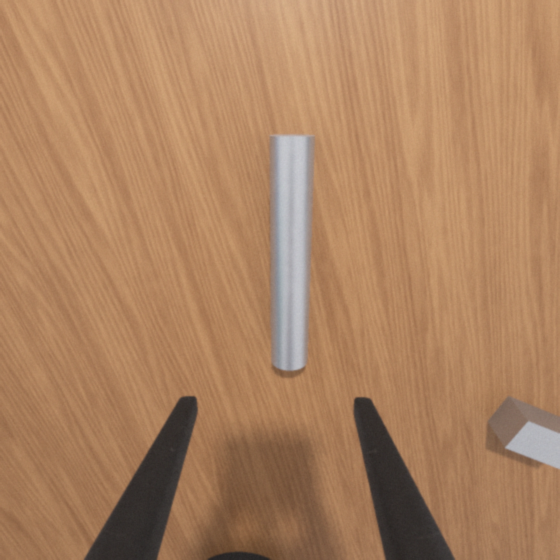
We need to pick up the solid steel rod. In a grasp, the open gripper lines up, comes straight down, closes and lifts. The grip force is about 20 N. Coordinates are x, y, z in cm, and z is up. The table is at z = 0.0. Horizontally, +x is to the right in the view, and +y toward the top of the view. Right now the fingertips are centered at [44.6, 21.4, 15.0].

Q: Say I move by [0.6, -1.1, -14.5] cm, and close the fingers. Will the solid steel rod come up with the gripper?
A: Yes.

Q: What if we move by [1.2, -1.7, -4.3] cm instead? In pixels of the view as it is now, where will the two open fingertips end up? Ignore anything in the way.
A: [253, 365] and [363, 365]

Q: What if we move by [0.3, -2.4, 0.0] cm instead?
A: [215, 469] and [359, 470]

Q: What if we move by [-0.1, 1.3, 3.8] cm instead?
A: [143, 487] and [390, 489]
